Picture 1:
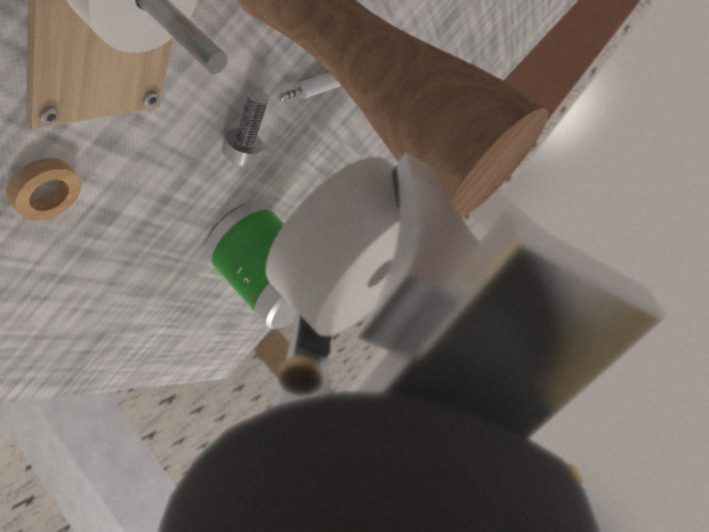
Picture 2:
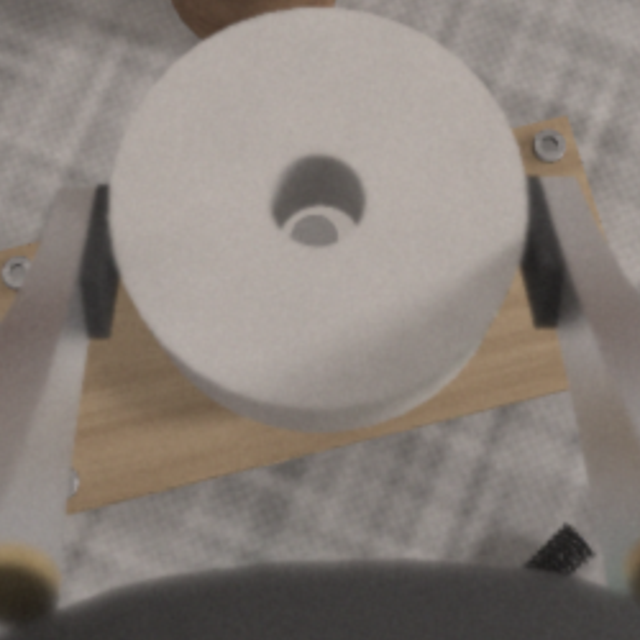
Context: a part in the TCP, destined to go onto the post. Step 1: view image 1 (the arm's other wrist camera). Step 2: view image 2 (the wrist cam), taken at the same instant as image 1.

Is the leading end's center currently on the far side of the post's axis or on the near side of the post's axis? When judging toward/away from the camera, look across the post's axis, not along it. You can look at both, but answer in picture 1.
near side

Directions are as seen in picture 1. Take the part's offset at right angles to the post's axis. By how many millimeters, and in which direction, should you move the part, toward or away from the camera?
18 mm away from the camera

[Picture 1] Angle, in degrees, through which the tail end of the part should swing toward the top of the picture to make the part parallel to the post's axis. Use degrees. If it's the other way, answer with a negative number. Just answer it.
-1

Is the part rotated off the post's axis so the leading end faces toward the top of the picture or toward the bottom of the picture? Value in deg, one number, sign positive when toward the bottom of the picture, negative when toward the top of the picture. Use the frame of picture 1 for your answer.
1
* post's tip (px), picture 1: (217, 63)
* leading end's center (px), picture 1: (331, 223)
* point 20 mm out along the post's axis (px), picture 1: (261, 105)
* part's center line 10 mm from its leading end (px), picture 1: (361, 253)
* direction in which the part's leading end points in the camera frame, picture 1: [-0.68, -0.66, 0.32]
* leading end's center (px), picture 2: (320, 247)
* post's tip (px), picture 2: (314, 237)
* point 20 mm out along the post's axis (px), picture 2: (315, 197)
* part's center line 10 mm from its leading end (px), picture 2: (318, 220)
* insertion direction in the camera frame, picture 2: [0.01, 0.26, 0.96]
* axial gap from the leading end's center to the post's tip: 66 mm
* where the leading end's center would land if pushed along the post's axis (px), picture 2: (316, 366)
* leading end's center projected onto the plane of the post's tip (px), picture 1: (162, 55)
